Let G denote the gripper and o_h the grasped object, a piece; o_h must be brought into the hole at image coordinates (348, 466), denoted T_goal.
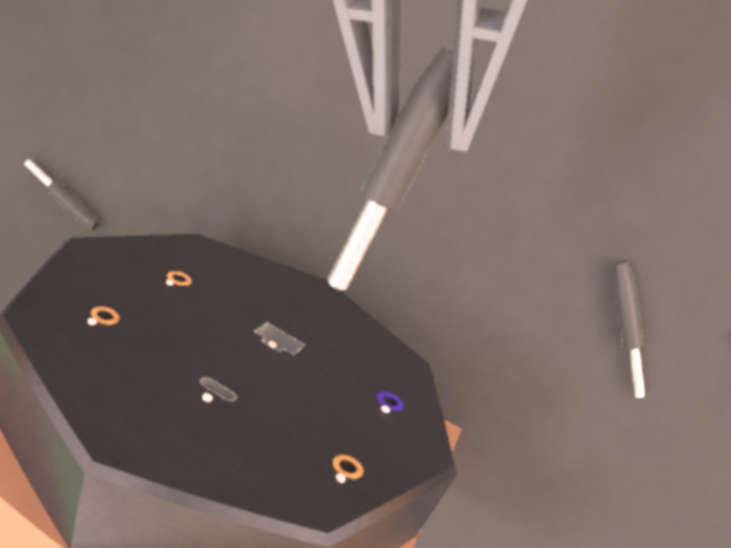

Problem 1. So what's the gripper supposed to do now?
Tilt the piece's rear end 3° to the left, pivoting on its tip. Shift the piece 0.0179 m to the right and 0.0097 m further from the camera. Then slide it straight in.
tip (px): (336, 285)
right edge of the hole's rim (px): (357, 471)
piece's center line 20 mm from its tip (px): (385, 188)
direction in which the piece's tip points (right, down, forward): [-0.43, 0.82, 0.38]
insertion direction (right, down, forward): [-0.39, 0.84, 0.38]
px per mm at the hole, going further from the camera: 2.7
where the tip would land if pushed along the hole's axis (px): (261, 455)
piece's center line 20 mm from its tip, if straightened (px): (380, 186)
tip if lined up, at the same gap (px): (432, 309)
